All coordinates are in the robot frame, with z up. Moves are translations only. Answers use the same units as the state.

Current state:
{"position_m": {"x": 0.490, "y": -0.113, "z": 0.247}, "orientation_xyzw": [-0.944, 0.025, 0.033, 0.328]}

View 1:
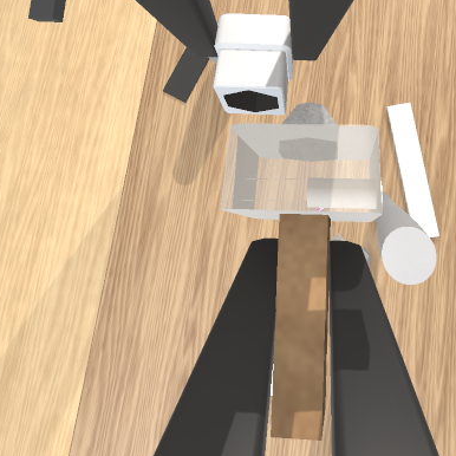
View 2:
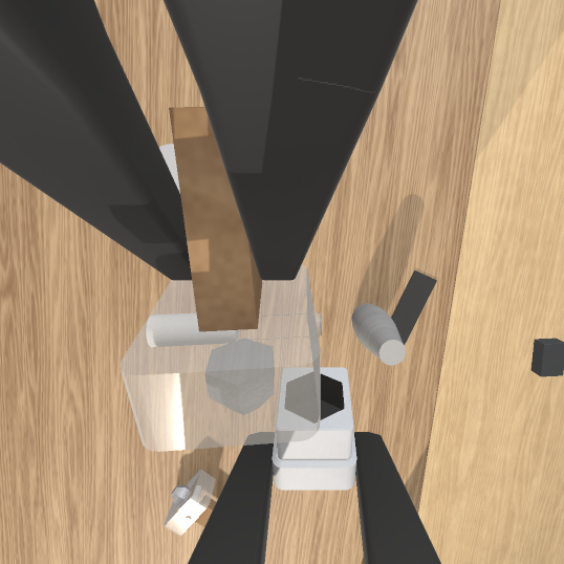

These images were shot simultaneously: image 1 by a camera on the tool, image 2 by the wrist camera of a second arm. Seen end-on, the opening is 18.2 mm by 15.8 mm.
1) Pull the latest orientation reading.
[-0.944, 0.025, 0.033, 0.328]
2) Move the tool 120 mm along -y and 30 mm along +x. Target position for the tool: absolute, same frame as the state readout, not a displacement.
{"x": 0.520, "y": -0.233, "z": 0.247}
